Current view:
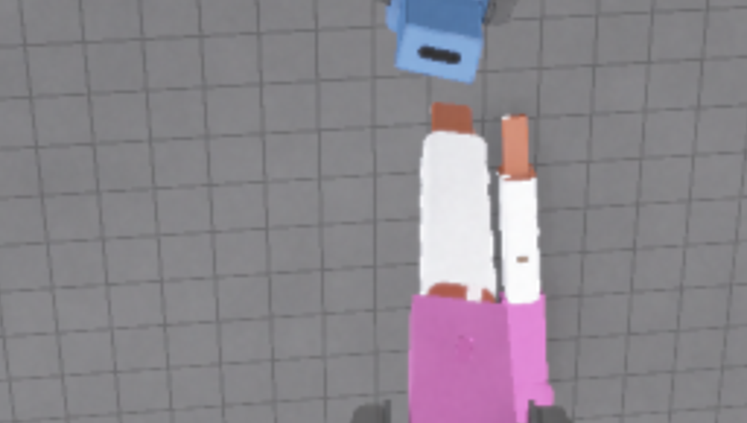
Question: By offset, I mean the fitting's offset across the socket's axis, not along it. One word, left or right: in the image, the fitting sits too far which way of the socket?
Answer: right

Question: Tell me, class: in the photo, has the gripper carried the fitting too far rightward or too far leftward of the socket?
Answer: It has carried it too far rightward.

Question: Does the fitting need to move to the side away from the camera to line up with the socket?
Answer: No

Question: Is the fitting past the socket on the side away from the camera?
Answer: Yes

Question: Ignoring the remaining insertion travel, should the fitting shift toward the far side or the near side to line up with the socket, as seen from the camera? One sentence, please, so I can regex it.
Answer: It should shift toward the near side.
